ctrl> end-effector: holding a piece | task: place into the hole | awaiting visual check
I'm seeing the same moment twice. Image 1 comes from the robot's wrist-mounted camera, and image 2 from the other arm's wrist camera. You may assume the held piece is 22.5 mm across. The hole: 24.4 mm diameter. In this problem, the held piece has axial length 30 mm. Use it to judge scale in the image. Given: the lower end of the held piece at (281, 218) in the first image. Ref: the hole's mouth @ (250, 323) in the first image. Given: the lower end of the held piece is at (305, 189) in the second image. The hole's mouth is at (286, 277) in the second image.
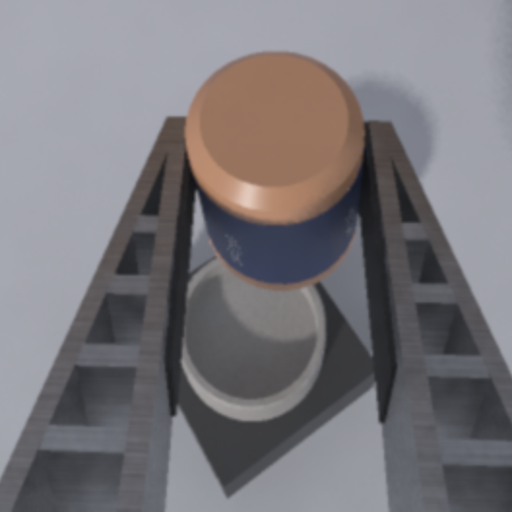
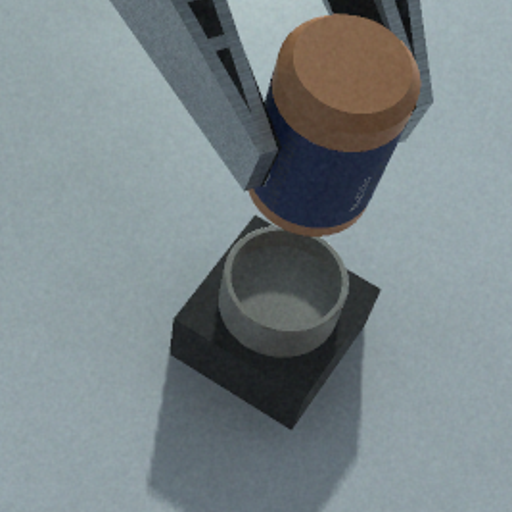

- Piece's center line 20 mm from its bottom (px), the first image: (276, 155)
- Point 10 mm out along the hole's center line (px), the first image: (249, 307)
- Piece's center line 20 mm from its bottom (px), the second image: (335, 110)
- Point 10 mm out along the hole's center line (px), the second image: (294, 249)
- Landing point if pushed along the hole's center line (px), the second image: (272, 303)
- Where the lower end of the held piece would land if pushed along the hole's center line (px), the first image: (280, 295)

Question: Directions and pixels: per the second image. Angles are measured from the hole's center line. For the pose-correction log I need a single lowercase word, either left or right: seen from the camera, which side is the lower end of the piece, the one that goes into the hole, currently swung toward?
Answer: left

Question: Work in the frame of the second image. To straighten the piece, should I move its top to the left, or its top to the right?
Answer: Top to the left

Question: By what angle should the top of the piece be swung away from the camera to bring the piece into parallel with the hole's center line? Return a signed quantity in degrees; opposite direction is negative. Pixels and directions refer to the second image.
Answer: 0.6

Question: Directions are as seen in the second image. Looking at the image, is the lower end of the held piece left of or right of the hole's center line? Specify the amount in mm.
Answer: 1.2 mm left

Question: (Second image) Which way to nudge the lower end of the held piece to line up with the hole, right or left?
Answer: Right

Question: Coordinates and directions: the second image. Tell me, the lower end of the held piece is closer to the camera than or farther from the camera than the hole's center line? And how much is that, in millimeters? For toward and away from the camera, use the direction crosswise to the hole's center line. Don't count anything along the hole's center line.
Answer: 7.3 mm closer

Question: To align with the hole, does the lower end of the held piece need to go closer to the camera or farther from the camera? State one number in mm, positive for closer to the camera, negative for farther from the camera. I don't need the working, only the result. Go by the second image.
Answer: -7.3

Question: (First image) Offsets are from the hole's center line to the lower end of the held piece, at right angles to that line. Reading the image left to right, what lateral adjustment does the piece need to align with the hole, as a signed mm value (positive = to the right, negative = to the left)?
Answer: -5.7 mm

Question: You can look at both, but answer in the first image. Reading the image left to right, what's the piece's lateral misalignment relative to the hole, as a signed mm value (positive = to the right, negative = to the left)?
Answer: +5.7 mm
